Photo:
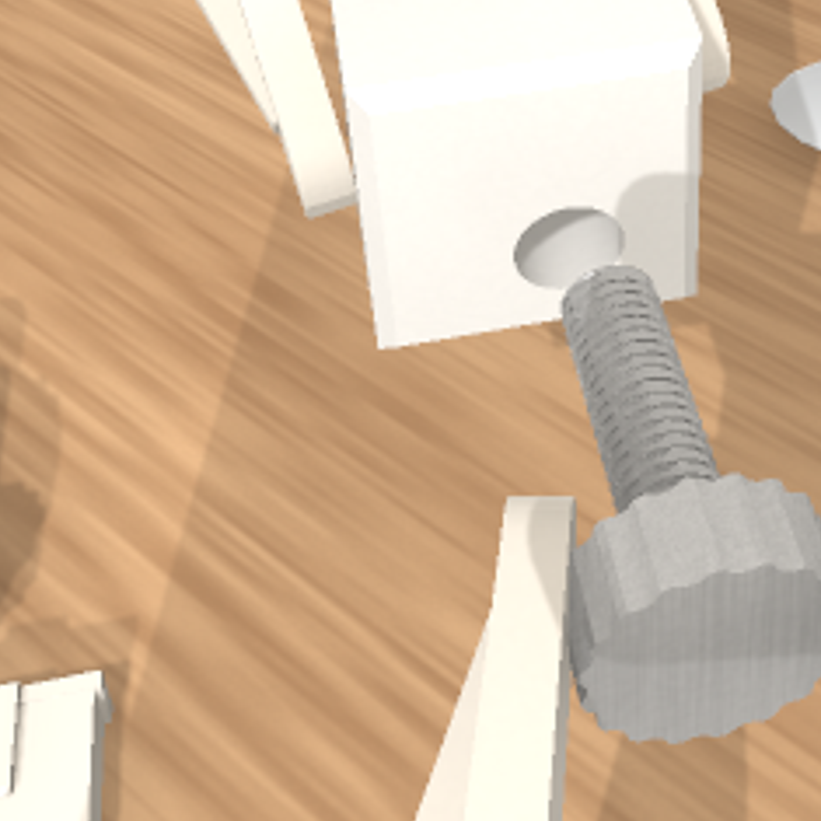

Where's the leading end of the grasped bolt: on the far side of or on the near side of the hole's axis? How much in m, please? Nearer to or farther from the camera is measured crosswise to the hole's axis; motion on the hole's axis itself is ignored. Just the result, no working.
Near side, 0.0019 m
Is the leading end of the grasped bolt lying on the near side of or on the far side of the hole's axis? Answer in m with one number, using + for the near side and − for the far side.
0.0019
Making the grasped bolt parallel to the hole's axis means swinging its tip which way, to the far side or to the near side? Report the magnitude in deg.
Far side, 0.3°
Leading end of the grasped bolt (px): (607, 298)
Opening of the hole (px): (569, 248)
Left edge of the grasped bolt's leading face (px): (560, 312)
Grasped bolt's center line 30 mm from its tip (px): (707, 619)
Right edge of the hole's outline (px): (623, 233)
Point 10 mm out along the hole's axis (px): (593, 336)
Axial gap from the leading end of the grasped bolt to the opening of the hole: 0.0083 m
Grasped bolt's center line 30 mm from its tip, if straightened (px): (698, 620)
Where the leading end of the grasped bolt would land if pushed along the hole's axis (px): (586, 226)
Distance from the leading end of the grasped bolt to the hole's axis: 0.0027 m
